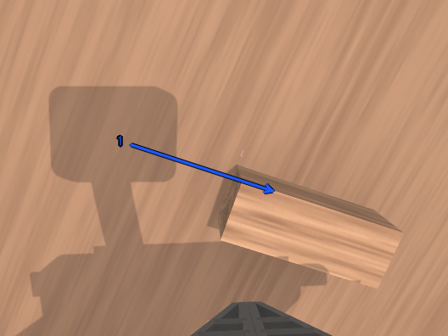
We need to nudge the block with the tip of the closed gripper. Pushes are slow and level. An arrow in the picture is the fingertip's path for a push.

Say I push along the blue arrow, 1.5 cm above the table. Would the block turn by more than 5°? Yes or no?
Yes
